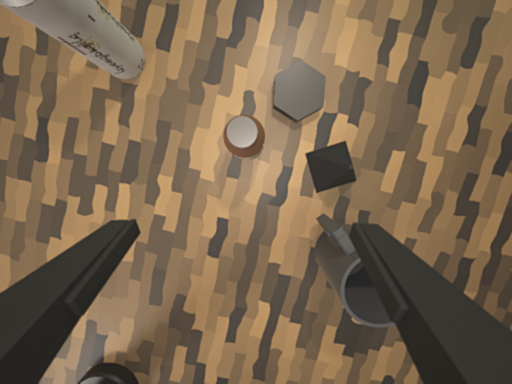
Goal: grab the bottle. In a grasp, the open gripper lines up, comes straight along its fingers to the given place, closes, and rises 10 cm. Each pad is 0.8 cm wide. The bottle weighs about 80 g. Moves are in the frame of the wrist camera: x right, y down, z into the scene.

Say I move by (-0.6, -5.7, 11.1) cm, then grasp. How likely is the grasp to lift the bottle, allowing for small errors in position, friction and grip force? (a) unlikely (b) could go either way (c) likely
a

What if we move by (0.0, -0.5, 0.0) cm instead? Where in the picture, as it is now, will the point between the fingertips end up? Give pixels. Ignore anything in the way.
(243, 216)

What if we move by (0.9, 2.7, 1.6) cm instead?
(263, 275)

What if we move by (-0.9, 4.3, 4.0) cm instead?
(232, 286)

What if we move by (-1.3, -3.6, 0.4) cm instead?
(214, 146)

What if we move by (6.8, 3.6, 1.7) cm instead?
(376, 292)

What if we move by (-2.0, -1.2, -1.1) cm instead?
(189, 201)

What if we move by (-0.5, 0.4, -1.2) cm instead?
(229, 243)

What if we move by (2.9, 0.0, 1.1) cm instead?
(305, 223)
